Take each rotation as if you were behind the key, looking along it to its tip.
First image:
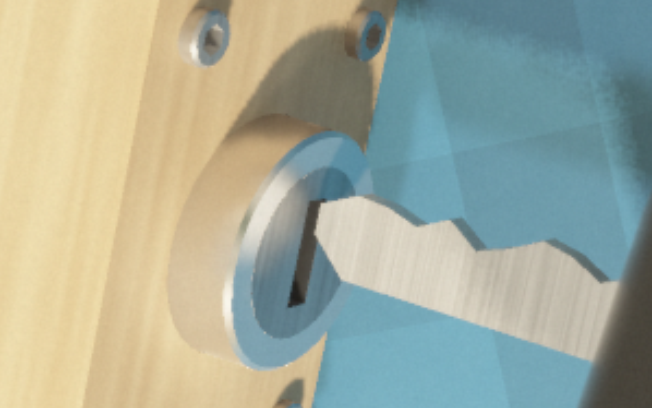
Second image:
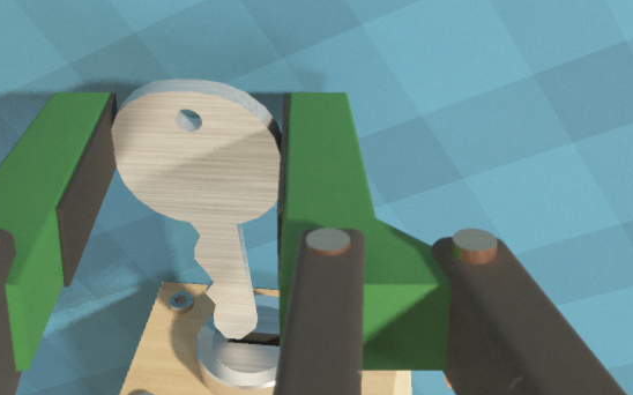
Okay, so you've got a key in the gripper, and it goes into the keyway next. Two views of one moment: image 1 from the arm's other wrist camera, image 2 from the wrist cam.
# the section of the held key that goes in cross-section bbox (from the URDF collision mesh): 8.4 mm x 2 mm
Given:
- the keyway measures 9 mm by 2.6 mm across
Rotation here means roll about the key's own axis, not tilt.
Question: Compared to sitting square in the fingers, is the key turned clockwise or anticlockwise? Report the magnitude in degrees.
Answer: clockwise, 9.6 deg
